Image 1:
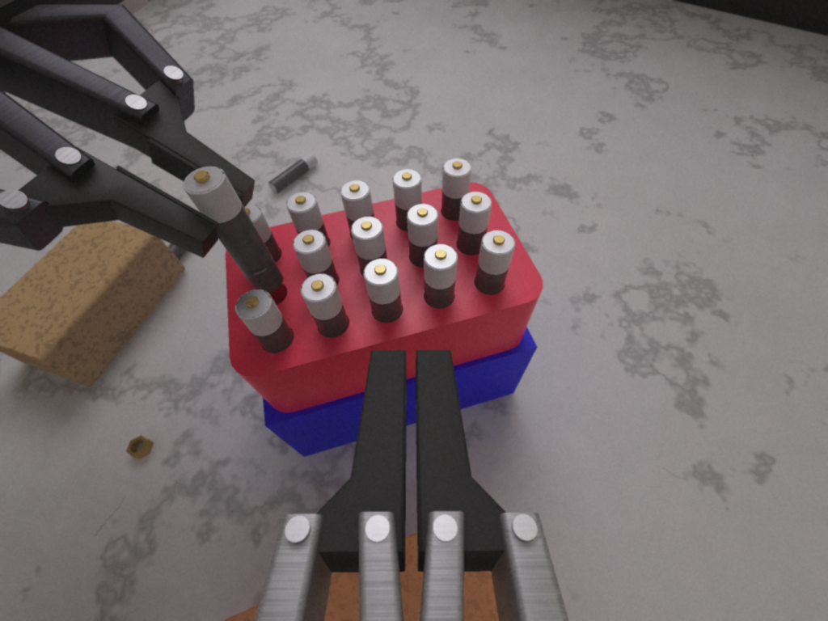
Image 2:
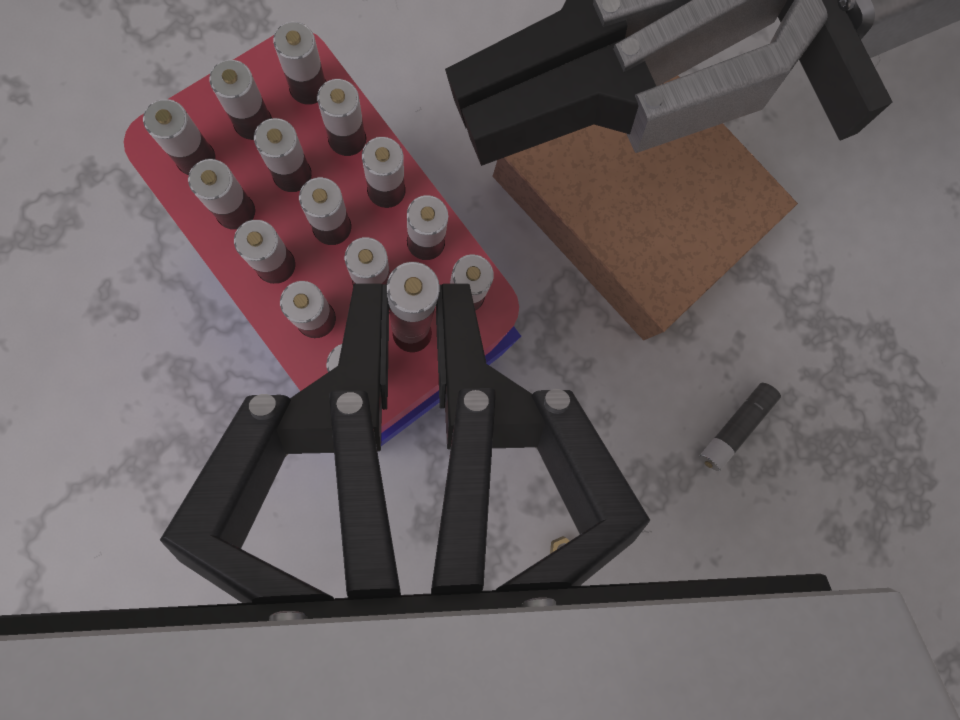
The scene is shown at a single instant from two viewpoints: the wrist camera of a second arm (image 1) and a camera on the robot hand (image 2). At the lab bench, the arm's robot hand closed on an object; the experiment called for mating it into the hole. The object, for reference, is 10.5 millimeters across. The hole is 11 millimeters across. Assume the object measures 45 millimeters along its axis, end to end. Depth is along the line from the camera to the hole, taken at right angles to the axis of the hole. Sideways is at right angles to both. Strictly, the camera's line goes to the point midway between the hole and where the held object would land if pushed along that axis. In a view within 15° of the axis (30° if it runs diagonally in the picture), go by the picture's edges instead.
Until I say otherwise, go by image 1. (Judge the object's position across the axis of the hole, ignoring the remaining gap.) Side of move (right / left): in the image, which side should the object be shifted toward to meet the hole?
Left
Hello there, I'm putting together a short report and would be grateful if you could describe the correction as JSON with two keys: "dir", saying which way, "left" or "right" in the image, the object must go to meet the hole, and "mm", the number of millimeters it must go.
{"dir": "left", "mm": 1.0}
